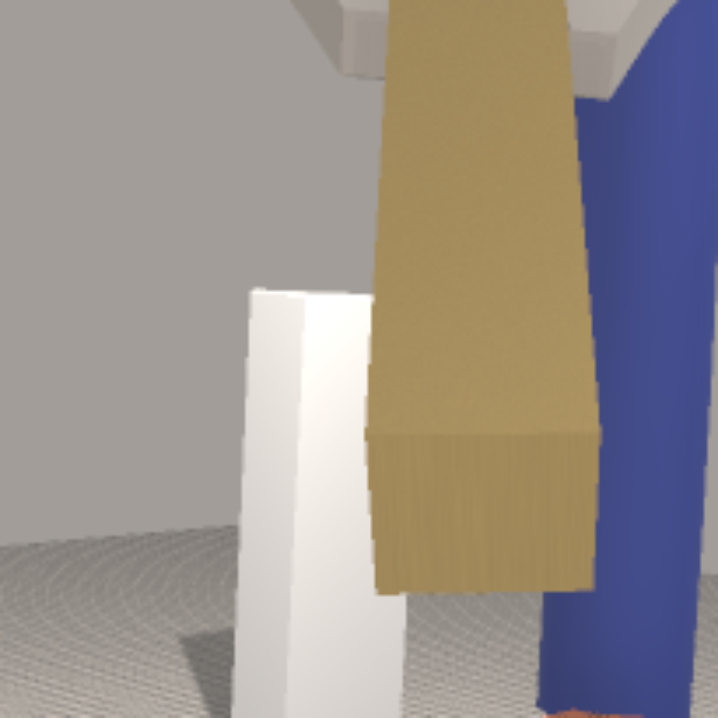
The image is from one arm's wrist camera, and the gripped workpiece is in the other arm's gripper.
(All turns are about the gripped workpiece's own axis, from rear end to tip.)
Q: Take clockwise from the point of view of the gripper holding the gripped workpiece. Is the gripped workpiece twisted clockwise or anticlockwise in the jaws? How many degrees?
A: Clockwise, 5°

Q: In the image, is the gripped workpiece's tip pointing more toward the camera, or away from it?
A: Toward
